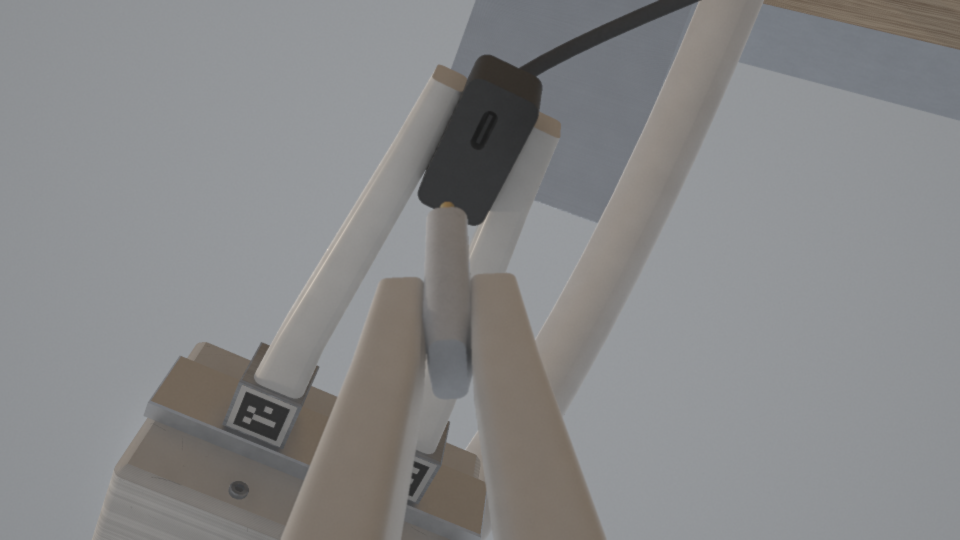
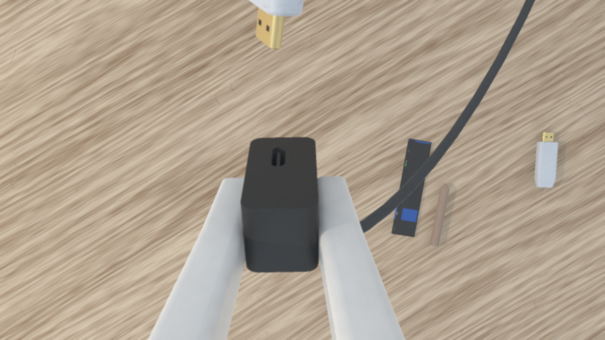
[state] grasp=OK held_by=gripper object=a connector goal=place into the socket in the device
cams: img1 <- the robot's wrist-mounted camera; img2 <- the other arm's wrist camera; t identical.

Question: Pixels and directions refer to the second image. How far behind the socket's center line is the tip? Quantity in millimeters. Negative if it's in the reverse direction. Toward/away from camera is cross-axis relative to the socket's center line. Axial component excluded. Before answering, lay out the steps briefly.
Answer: The second image: tip at [268, 42], socket at [278, 156]
The first image: tip at [448, 221], socket at [483, 130]
Let g be the gap along the axis, d the offset away from the second image's camera, and s the offset to the right in the second image
s ≈ -1.0 mm
In the second image it looks 21.7 mm out along the axis: 0.88 g + 0.48 d = 21.7
In the first image it looks 17.0 mm out along the axis: 0.38 g - 0.92 d + 0.11 s = 17.0
Solving: g = 28.4 mm, d = -6.9 mm
Final answer: -6.9
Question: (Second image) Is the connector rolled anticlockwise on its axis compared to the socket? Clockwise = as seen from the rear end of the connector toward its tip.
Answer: Yes
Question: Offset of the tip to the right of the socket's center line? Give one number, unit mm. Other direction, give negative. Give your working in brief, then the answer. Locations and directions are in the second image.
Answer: Tip at [268, 42], socket at [278, 156]
Gap along the axis ≈ 28.5 mm
Pushed straight in, it lands at [274, 171]
Its miss has a component of 4.4 px to the left
Scale that way ≈ 4.52 px/mm
Offset = 4.4 / 4.52 = 1.0 mm
Final answer: -1.0
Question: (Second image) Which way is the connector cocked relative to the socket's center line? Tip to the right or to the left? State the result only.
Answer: Left
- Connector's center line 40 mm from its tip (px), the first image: [448, 368]
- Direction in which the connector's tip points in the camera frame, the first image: [-0.03, -0.56, 0.83]
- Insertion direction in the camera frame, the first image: [0.11, -0.51, 0.85]
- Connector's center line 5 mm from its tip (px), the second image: [270, 16]
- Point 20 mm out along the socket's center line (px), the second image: [274, 72]
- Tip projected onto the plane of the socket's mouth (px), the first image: [467, 157]
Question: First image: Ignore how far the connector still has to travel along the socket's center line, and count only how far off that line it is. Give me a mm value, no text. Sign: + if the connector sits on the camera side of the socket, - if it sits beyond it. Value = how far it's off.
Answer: -6.6
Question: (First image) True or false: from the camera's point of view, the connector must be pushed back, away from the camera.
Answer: False
